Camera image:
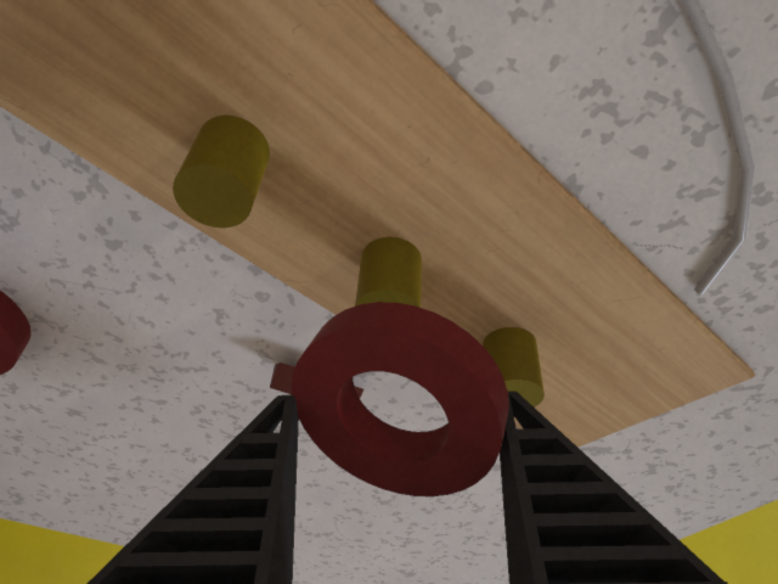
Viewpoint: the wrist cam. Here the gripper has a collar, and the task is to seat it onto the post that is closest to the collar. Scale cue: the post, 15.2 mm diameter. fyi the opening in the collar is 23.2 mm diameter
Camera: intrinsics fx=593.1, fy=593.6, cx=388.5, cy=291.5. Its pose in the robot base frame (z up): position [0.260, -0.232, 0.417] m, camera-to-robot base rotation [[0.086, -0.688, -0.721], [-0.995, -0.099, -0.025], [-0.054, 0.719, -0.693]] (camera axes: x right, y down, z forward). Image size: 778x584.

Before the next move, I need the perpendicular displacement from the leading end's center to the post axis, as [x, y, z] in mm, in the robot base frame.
[1.8, 4.9, 0.0]

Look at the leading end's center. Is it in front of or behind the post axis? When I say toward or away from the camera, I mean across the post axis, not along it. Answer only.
behind

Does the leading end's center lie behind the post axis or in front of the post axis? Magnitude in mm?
2.1 mm behind

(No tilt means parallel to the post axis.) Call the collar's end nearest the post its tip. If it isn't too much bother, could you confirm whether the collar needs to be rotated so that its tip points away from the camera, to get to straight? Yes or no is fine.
No

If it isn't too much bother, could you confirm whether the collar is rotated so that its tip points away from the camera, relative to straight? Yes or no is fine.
Yes

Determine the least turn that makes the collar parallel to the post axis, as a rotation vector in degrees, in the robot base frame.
[17, -12, 0]

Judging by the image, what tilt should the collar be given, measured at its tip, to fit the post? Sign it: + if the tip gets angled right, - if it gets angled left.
-15.9°

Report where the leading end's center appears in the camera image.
(404, 389)

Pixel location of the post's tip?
(387, 312)

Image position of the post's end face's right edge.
(420, 314)

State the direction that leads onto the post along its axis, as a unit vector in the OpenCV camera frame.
[0.05, -0.72, 0.69]

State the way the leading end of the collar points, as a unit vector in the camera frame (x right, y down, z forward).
[0.32, -0.51, 0.80]

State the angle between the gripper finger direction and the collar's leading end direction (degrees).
29.2

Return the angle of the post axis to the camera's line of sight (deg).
48.1

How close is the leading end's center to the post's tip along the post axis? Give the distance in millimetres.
19.4 mm

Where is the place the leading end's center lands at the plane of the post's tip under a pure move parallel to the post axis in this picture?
(407, 319)

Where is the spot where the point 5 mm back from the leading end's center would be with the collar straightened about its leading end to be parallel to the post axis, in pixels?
(403, 410)
